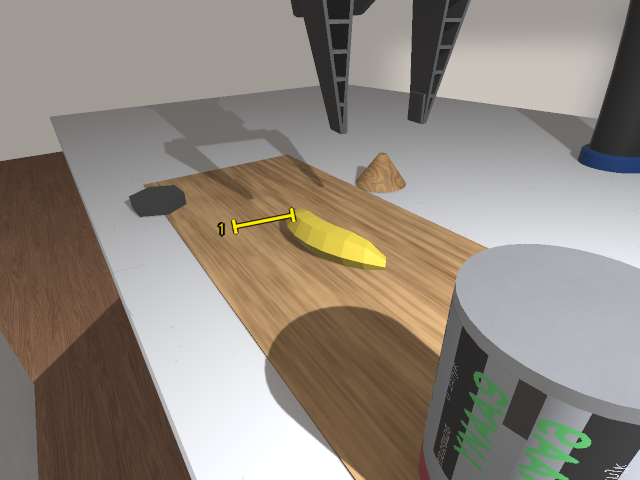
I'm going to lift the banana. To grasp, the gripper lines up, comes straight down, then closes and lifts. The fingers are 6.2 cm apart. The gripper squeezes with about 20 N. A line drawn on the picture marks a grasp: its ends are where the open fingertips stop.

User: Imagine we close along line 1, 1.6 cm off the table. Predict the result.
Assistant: A finger hits the banana on the way in.
